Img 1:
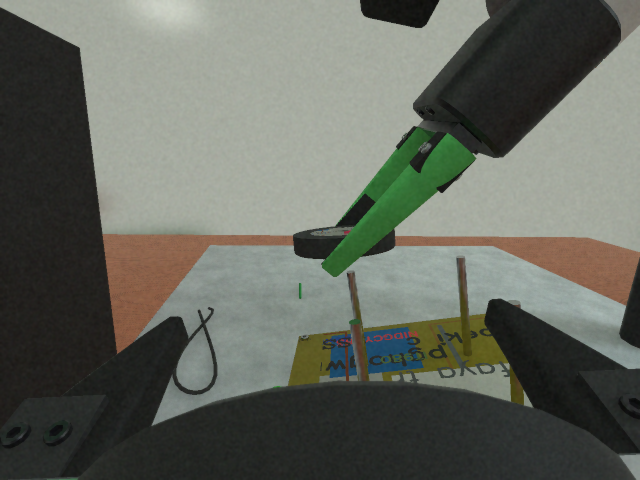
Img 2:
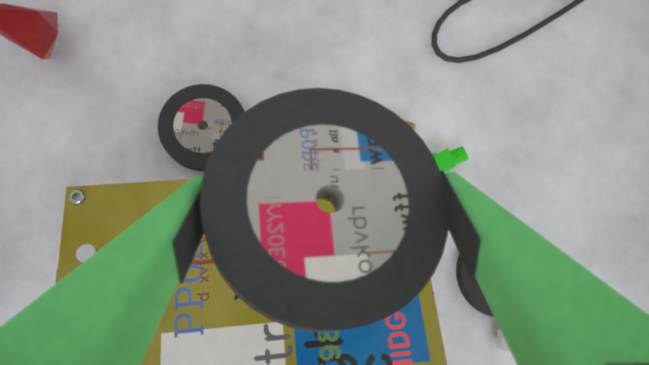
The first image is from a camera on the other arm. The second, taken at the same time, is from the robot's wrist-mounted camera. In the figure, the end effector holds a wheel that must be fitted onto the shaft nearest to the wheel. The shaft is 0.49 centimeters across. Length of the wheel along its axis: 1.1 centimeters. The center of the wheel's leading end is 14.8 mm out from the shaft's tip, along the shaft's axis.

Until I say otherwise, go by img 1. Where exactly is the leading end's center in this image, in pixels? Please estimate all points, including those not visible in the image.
(344, 248)
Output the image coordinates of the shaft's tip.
(350, 271)
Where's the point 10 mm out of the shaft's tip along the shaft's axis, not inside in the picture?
(348, 255)
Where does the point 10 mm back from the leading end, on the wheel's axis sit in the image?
(343, 231)
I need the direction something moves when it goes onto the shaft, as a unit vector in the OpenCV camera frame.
[0.16, 0.96, 0.23]
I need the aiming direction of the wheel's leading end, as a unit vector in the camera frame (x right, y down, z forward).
[0.09, 0.99, 0.14]
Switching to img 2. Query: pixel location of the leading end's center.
(322, 211)
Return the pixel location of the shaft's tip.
(324, 234)
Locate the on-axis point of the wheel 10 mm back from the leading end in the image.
(329, 199)
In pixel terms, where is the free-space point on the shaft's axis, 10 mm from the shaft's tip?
(327, 222)
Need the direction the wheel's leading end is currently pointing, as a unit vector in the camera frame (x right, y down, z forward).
[-0.18, 0.32, 0.93]
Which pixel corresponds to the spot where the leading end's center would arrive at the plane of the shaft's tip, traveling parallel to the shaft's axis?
(318, 229)
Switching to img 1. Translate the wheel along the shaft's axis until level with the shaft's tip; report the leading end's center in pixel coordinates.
(348, 273)
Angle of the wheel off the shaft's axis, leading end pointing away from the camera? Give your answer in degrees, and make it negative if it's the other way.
-5
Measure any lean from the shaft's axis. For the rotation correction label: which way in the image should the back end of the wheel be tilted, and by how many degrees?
Left, 4°
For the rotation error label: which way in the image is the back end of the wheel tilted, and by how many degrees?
Right, 4°
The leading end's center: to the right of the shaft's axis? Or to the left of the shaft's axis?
left
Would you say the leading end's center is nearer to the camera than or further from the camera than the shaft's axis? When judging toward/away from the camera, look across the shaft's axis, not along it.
nearer
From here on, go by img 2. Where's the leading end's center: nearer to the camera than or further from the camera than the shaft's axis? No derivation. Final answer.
further
